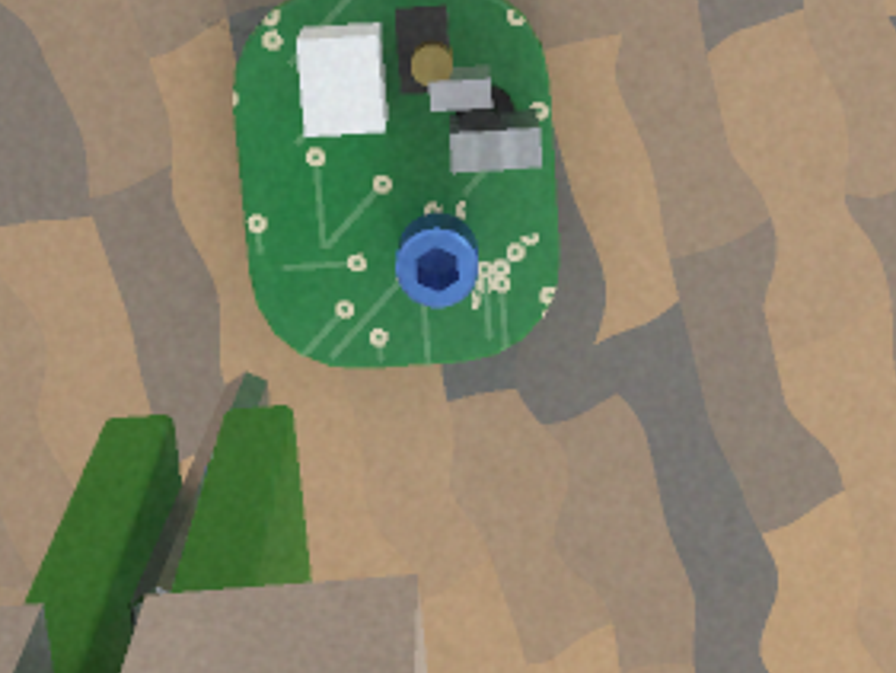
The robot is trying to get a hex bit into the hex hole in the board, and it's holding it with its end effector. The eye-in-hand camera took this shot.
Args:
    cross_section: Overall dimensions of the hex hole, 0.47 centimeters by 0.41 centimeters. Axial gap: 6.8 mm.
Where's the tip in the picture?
[248, 392]
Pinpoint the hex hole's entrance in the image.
[437, 269]
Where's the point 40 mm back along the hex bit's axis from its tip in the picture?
[180, 564]
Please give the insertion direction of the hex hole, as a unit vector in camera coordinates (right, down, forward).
[-0.04, -0.22, 0.97]
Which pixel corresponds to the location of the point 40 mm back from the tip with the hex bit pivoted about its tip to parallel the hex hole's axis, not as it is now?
[184, 593]
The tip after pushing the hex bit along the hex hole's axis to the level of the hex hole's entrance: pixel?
[256, 367]
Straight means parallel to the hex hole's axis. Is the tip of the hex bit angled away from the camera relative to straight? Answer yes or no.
yes
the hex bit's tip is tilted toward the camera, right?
no
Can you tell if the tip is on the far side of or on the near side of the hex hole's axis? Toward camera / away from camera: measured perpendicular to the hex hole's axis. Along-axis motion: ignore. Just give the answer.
Far side
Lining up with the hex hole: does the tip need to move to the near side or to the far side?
Near side
